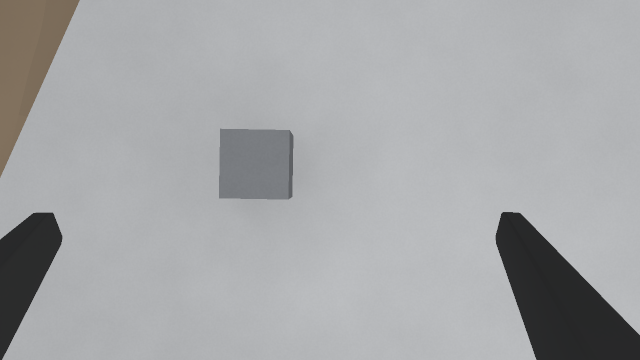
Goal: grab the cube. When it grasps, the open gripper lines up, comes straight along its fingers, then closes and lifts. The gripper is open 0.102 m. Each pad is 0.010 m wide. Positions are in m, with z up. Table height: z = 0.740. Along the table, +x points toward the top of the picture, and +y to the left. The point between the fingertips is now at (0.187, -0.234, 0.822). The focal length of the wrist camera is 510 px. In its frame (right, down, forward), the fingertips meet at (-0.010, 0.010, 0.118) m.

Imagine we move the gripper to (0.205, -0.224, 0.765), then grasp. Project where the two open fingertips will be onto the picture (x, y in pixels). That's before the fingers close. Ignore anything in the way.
(115, 156) and (411, 156)

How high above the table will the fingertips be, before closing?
0.025 m

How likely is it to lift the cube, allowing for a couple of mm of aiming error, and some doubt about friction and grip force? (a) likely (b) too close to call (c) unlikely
b
